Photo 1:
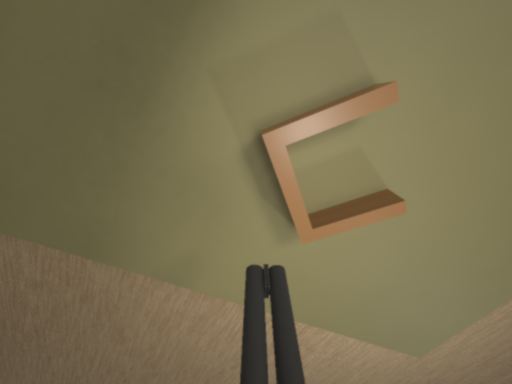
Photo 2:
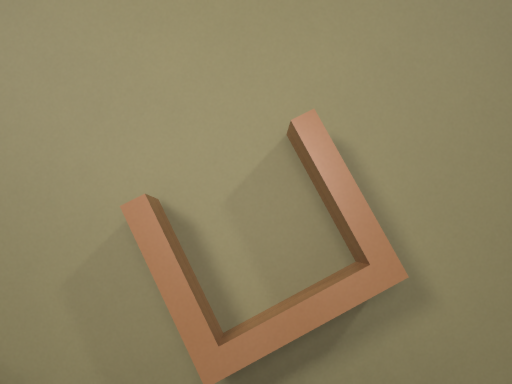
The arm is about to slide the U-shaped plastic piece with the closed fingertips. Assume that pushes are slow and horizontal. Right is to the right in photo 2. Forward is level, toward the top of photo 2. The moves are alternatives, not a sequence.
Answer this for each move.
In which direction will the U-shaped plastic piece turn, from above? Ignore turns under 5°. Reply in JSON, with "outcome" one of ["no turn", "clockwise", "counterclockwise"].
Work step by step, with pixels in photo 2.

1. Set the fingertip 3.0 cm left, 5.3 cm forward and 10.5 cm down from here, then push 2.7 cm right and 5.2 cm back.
Center of mass: (273, 262)
Path: (281, 277) to (323, 360)
The line of the push goes through the center of mass.
That leaves almost no lever to turn it.
Answer: {"outcome": "no turn"}

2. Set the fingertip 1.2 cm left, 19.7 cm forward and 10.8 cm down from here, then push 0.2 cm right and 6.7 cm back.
Center of mass: (273, 262)
Path: (304, 72) to (308, 164)
Looking along the push, its line passes 2.7 cm left of the center of mass.
Pushing on the left turns it clockwise.
Answer: {"outcome": "clockwise"}
